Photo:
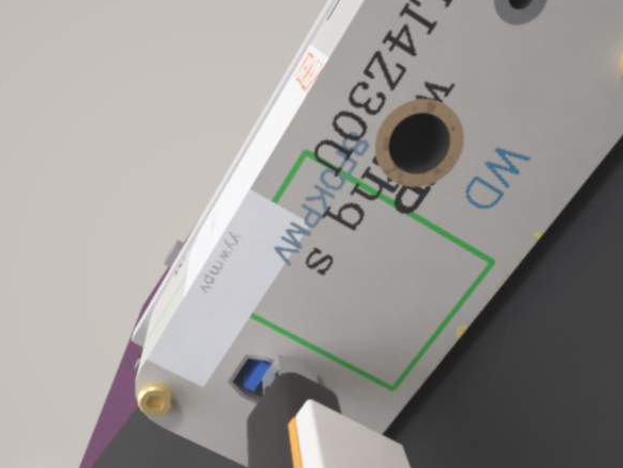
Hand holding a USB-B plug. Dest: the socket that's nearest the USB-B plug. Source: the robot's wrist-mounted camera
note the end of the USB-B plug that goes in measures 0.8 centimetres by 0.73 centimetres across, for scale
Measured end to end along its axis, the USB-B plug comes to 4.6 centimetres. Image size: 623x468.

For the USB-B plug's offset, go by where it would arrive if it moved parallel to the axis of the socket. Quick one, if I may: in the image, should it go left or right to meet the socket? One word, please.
left
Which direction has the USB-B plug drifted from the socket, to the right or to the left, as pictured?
It has drifted to the right.
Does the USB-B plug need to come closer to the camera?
No.
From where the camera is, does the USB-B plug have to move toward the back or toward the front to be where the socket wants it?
back
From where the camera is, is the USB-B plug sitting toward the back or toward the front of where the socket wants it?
front
